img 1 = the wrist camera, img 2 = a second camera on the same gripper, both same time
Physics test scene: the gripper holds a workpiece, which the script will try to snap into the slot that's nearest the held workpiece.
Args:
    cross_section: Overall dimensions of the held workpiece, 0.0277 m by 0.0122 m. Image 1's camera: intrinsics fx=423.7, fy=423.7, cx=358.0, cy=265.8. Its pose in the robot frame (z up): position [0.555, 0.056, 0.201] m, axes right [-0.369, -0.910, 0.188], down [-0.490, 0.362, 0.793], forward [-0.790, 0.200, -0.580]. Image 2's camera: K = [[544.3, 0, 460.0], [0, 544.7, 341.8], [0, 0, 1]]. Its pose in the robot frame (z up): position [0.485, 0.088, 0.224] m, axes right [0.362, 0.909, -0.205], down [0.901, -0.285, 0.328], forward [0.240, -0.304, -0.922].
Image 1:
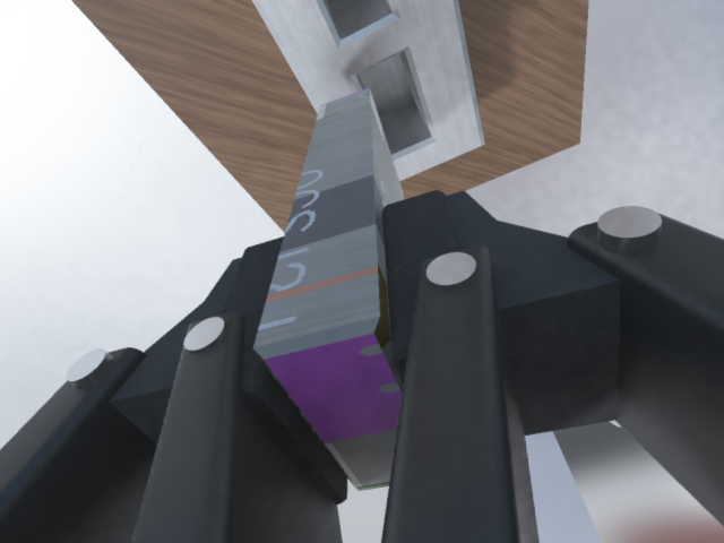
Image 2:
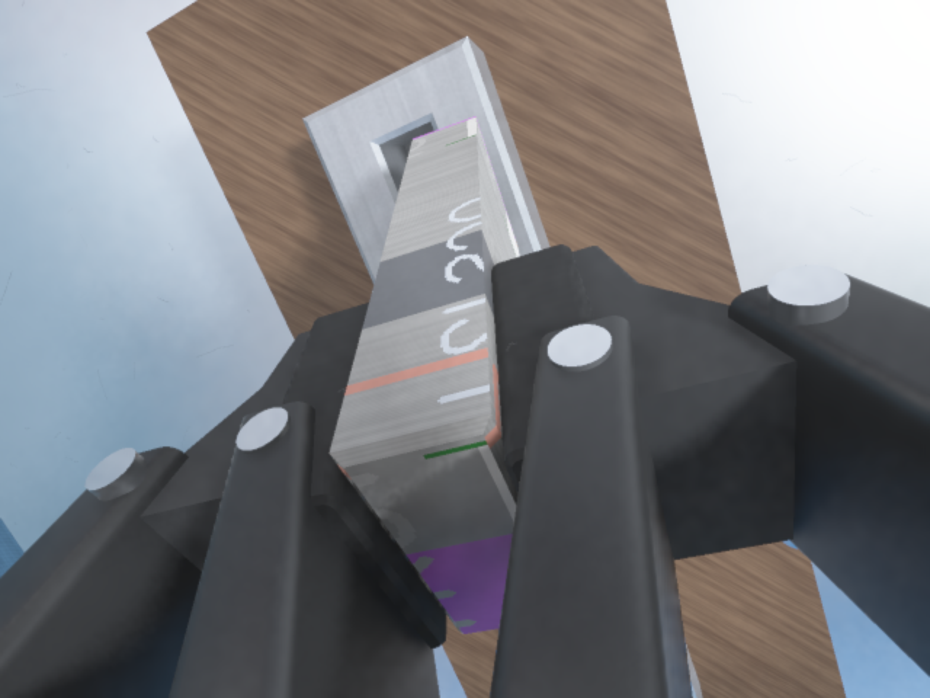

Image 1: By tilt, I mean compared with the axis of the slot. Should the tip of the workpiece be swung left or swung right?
It should be swung left.
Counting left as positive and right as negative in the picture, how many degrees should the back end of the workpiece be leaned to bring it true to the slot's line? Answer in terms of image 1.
-5°
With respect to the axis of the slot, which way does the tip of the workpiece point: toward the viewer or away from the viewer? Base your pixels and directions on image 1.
away
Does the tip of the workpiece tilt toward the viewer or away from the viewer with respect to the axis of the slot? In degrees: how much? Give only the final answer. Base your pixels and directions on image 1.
away, 20°
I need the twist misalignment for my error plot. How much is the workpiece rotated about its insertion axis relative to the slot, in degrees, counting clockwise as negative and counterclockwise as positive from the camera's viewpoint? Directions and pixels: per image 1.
-4°
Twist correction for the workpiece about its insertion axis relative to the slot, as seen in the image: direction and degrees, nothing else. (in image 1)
counterclockwise 4°
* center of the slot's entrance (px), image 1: (398, 111)
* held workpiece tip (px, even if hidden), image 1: (364, 149)
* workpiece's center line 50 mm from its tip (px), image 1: (364, 270)
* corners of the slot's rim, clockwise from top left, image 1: (356, 77), (405, 53), (432, 139), (392, 157)
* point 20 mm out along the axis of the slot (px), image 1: (418, 159)
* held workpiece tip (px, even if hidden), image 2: (468, 195)
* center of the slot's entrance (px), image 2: (427, 196)
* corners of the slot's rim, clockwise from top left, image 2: (376, 144), (429, 120), (476, 247), (425, 265)
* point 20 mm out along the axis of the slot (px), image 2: (399, 205)
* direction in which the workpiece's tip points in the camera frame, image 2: [0.01, -0.60, 0.80]
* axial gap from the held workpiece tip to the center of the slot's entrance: 12.3 mm
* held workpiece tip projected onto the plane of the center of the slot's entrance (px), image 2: (479, 191)
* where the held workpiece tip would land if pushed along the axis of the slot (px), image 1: (355, 120)
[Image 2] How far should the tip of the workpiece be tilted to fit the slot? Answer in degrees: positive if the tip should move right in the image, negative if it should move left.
+11°
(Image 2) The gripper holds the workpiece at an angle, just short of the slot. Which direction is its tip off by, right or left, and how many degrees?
Left, 11 degrees
